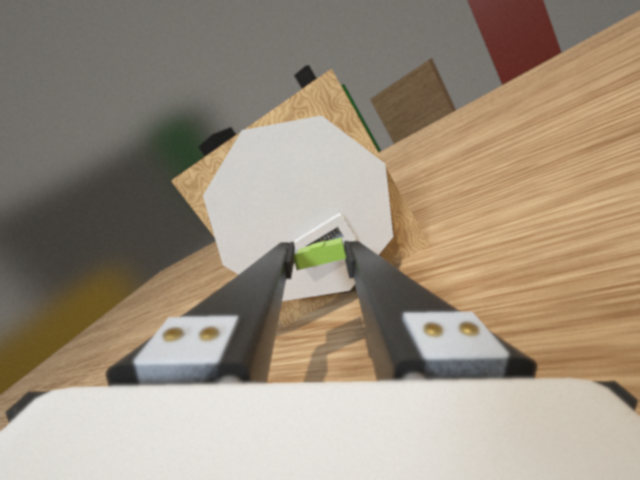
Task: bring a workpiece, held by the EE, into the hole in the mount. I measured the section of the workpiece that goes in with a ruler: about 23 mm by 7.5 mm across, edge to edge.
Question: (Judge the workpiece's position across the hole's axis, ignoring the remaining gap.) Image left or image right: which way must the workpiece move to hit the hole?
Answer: Image right

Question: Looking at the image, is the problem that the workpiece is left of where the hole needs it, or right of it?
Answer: It's left of it.

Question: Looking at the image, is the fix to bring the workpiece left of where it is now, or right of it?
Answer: The fix is to bring it right.

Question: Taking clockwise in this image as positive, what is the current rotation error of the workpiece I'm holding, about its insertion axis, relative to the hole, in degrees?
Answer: +17°

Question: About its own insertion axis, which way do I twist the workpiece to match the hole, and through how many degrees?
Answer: Counterclockwise, through 17 degrees.

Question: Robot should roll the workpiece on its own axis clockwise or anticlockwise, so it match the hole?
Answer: anticlockwise

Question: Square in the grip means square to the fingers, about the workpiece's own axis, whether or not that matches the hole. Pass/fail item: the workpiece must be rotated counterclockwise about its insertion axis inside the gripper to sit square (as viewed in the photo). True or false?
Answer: False

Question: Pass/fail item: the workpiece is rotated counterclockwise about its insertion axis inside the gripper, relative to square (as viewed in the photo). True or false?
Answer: True

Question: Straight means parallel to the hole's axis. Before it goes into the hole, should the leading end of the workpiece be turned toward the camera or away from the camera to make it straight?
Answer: toward

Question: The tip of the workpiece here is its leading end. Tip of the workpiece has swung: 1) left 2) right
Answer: 2

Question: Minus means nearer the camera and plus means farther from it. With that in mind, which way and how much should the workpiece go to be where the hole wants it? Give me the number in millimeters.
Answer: +5 mm

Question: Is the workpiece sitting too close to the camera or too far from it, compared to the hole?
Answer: Too close

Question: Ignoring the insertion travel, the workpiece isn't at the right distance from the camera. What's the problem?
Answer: It's too close to the camera.
